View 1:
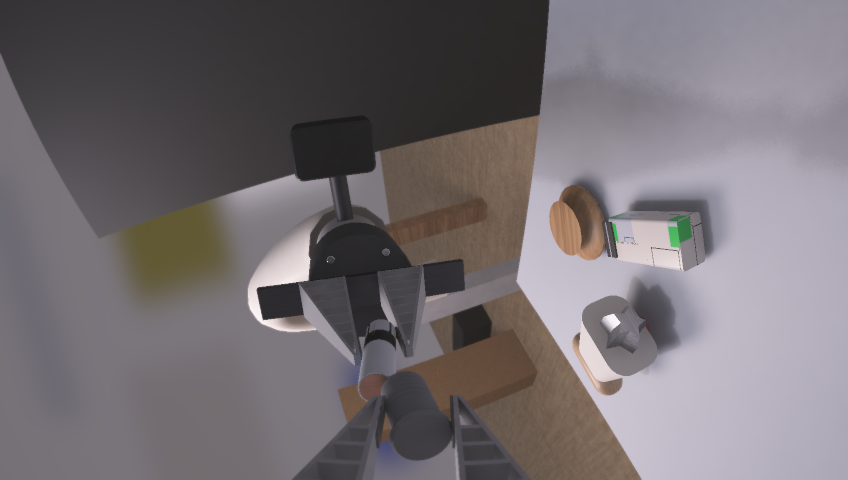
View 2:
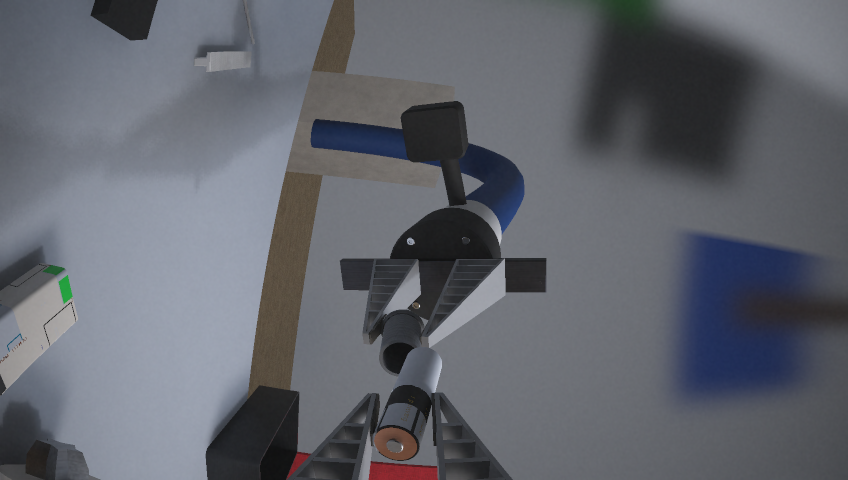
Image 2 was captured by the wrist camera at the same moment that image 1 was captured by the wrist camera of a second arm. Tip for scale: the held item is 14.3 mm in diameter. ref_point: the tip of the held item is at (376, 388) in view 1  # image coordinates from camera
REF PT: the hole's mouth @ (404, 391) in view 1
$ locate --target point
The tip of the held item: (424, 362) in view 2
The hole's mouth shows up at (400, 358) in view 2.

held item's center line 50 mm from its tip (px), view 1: (381, 332)
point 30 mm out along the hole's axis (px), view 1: (390, 354)
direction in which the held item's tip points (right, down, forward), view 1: [0.06, 0.22, -0.97]
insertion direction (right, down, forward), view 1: [0.24, 0.21, -0.95]
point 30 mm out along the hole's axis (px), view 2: (397, 400)
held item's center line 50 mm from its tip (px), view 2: (395, 444)
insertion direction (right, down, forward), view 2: [-0.01, -0.23, 0.97]
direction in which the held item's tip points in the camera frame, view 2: [0.17, -0.24, 0.96]
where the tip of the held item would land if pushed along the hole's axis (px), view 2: (424, 357)
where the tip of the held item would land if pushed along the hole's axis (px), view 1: (378, 394)
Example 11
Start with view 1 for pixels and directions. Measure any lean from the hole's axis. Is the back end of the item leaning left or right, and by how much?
Right, 10.3°
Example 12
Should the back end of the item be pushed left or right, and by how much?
Left, 10.3°
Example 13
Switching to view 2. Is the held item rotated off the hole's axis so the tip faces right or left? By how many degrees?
right, 10.4°
